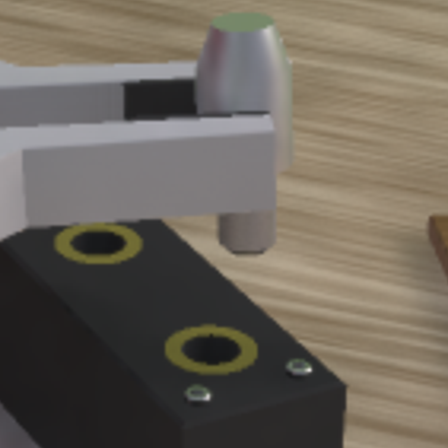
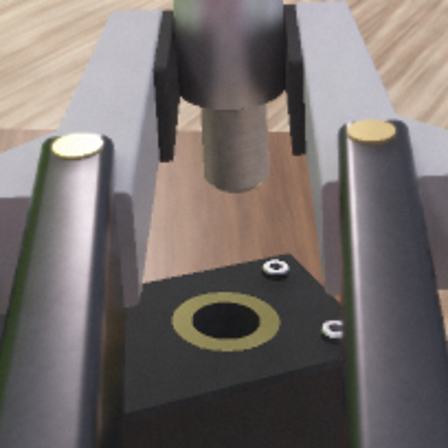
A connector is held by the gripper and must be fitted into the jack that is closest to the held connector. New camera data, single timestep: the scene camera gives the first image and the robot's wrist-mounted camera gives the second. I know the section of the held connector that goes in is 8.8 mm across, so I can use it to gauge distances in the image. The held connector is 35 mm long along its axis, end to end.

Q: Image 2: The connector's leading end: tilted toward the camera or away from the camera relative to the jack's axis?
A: away

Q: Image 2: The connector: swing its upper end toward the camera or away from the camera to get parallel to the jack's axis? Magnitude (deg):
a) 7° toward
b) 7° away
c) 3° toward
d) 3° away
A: d

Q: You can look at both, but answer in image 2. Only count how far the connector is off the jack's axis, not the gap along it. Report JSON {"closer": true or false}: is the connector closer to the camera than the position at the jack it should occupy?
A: {"closer": false}

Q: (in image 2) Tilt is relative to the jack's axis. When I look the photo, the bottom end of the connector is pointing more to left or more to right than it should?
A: right

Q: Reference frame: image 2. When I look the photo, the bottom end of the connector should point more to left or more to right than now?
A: left
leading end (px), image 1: (247, 248)
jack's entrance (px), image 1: (211, 349)
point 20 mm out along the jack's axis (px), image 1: (215, 235)
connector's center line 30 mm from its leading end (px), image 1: (243, 58)
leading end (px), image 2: (237, 182)
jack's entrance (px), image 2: (226, 320)
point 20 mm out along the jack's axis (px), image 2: (232, 185)
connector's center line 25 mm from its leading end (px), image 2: (228, 9)
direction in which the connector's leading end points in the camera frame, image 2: [0.03, 0.95, 0.31]
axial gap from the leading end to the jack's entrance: 18 mm
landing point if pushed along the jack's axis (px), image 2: (231, 301)
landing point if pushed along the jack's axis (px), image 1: (243, 351)
